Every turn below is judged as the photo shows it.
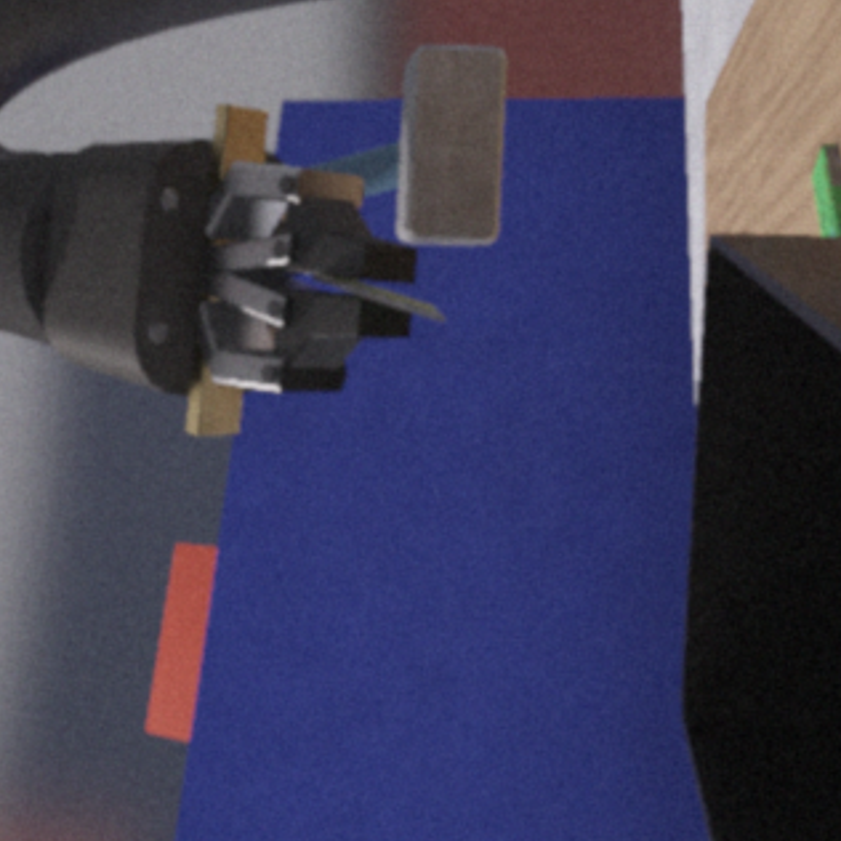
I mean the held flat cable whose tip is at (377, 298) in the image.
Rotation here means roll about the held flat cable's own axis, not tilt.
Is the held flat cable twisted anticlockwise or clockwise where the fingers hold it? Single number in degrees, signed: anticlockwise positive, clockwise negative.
-13
